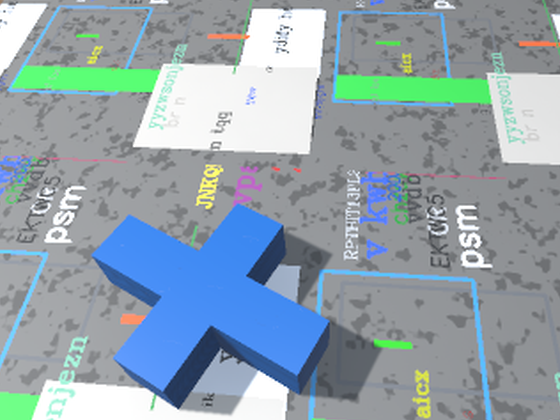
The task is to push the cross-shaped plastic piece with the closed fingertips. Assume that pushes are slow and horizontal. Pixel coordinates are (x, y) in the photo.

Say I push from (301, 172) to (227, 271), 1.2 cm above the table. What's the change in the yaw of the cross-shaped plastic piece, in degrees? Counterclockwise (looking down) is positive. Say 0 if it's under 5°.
0
